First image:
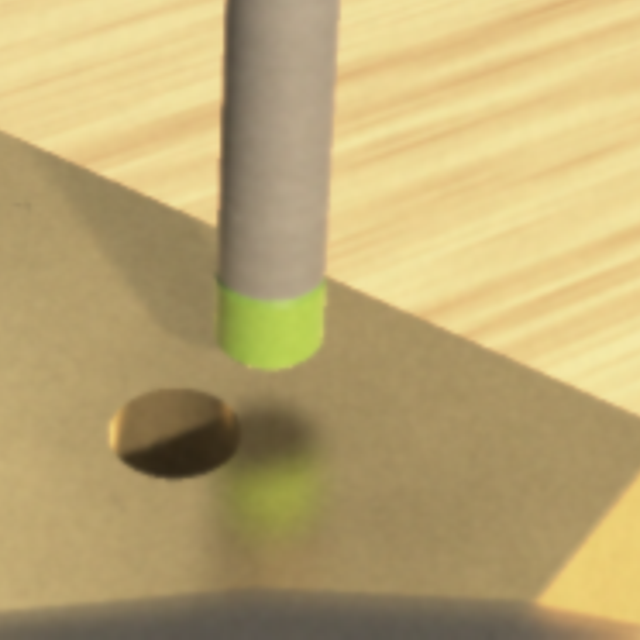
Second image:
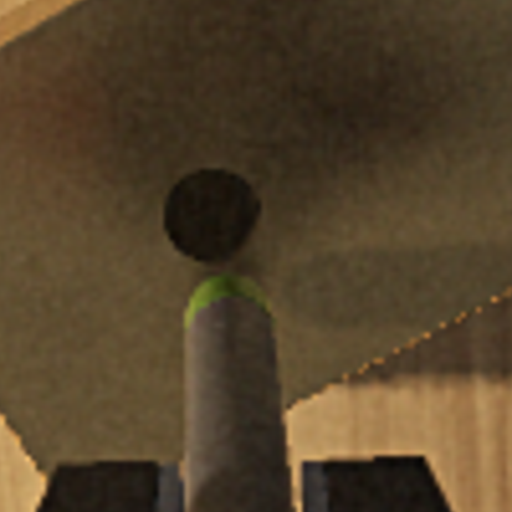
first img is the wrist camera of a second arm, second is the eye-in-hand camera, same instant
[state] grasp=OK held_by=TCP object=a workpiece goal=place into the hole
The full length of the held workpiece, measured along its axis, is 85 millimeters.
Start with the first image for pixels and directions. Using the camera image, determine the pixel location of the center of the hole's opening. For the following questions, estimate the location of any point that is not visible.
(175, 432)
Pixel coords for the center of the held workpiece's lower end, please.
(267, 341)
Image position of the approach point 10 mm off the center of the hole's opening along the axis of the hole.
(175, 347)
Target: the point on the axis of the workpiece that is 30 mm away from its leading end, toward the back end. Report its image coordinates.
(279, 69)
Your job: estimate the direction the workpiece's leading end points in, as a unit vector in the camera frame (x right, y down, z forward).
[-0.04, 0.92, 0.40]
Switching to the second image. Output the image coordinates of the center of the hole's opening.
(212, 216)
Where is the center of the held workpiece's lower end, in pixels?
(229, 310)
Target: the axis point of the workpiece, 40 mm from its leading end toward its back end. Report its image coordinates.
(237, 461)
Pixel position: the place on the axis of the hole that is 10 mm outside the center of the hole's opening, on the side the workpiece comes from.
(211, 240)
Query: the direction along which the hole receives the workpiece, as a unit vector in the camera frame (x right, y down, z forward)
[-0.02, -0.34, 0.94]
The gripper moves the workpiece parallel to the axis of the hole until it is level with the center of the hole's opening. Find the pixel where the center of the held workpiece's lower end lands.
(229, 295)
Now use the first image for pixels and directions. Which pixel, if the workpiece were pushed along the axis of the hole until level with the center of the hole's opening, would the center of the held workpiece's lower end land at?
(267, 387)
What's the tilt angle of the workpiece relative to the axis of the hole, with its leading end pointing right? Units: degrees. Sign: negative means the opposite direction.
-1
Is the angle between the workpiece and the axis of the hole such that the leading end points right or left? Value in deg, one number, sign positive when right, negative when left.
-1
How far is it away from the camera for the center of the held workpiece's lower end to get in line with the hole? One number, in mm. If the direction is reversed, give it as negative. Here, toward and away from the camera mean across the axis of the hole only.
-6.2
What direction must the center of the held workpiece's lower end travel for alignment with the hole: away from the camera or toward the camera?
toward
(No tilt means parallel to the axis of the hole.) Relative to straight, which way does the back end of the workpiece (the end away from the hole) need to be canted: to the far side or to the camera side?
Camera side
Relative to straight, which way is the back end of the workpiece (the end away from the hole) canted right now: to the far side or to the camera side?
Far side
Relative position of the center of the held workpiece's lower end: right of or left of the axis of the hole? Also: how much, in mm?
right, 8.6 mm
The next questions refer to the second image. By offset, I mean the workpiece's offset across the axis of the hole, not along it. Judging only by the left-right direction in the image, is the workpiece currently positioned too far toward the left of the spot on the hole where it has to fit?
No
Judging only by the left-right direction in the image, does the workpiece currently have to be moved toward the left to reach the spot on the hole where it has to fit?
Yes
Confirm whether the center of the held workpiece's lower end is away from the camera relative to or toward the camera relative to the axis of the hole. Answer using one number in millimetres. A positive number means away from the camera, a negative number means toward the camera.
10.4
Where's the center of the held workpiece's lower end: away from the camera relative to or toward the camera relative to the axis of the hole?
away
